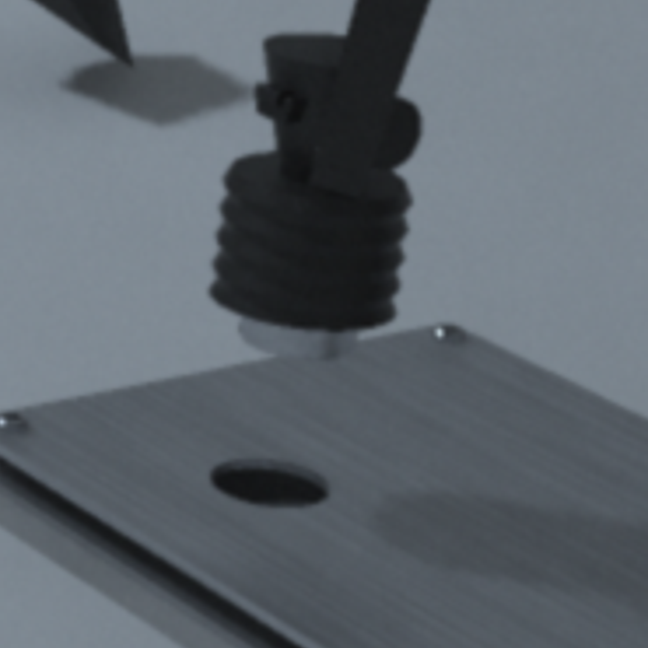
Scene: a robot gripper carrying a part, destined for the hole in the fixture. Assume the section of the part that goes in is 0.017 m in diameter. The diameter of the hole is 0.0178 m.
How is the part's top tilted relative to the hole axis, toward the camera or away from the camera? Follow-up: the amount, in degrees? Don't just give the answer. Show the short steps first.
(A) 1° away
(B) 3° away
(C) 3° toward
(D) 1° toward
If it were straight, the part would be seen about 69° from end-on
It's seen about 72° from end-on
Its top leans 72 - 69 = 3° away from the camera, so its tip points toward the camera
=> B

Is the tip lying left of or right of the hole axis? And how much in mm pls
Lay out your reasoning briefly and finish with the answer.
Tip at (297, 341), hole at (270, 482)
Gap along the axis ≈ 24.1 mm
Pushed straight in, it lands at (277, 494)
Its miss has a component of 8.4 px right
Scale that way ≈ 6.9 px/mm
Offset = 8.4 / 6.9 = 1.2 mm
=> 1.2 mm right

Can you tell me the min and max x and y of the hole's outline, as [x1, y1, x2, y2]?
[209, 458, 330, 508]

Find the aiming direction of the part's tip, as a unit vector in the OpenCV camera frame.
[-0.07, 0.94, 0.33]

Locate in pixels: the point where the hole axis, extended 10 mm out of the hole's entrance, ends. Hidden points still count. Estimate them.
(278, 420)

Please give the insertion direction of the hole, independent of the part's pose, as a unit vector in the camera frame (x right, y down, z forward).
[-0.06, 0.93, 0.37]

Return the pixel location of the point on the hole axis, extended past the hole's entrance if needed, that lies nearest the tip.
(289, 330)
